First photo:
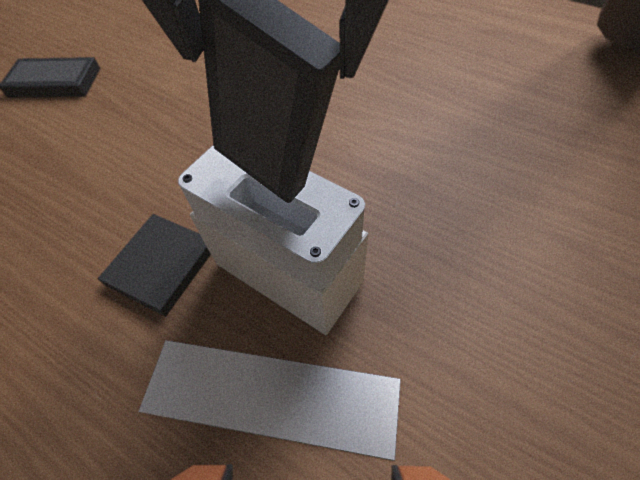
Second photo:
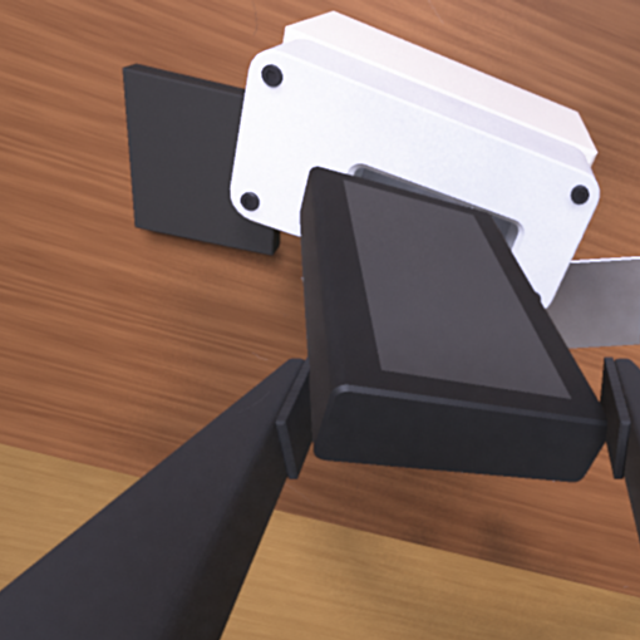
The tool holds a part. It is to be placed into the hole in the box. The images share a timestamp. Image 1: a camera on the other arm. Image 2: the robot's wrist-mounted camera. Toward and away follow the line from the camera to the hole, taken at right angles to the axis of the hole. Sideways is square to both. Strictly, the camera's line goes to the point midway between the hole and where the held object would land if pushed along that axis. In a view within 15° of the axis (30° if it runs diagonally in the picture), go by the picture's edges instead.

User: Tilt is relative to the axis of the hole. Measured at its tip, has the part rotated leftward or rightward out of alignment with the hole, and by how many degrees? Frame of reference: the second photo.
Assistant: Leftward, 16.2°
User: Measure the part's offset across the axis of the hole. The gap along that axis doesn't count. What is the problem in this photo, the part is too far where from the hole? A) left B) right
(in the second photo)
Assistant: A
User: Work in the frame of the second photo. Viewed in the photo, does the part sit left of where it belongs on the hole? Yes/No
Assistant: Yes
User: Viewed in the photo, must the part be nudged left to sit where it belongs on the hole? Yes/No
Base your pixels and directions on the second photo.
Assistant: No
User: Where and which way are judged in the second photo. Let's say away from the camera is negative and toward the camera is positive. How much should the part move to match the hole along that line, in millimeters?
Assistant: -5.0 mm
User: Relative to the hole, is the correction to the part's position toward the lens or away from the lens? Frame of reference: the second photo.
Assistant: Away from the lens
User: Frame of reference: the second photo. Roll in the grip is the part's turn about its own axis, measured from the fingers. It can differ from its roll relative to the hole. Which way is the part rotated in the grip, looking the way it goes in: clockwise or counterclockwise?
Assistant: clockwise
